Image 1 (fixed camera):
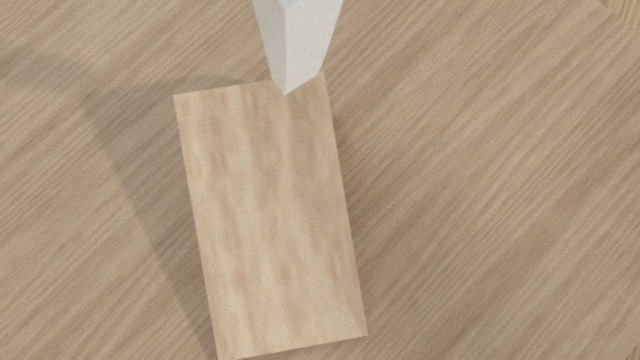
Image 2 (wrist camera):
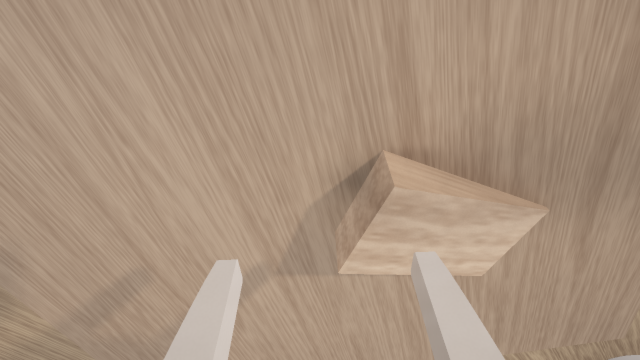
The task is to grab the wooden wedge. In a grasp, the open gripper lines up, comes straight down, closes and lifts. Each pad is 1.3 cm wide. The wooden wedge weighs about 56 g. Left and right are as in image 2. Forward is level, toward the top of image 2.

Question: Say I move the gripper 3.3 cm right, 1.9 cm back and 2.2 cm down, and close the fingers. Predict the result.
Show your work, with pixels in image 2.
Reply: Open fingertips: (325, 256) and (465, 250)
Their height above the table: 3.2 cm
Way in: clear.
Between the pads: nothing. They close 0.3 cm short of it.
Answer: The fingers miss it, and close on air.

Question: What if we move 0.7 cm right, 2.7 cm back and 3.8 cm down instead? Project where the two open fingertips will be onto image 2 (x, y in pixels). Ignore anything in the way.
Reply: (274, 243) and (400, 238)

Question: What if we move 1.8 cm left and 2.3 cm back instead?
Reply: (205, 305) and (361, 299)

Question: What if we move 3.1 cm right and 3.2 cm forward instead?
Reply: (323, 203) and (524, 195)

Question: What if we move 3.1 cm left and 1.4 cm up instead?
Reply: (144, 301) and (332, 293)
